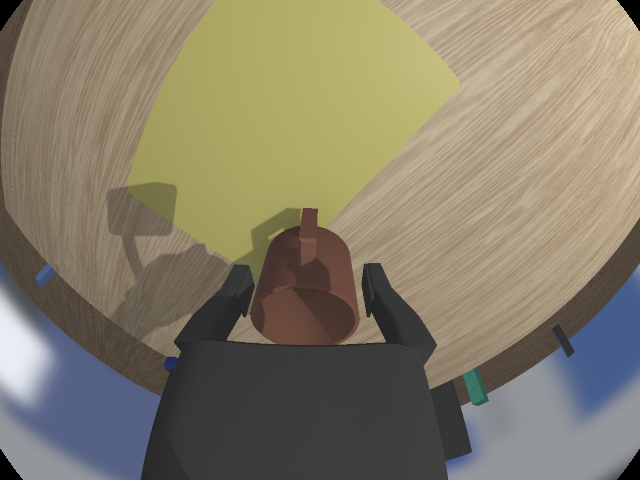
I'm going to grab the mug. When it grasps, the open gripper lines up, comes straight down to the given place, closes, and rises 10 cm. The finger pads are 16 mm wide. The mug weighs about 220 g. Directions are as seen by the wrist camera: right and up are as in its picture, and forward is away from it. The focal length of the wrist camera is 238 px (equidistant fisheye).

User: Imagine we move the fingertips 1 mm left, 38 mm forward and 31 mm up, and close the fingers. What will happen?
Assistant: It's held firmly, and lifts cleanly.

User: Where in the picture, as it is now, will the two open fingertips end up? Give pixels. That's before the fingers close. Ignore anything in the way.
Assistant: (264, 226) and (351, 224)

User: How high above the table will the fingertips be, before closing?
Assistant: 44 mm
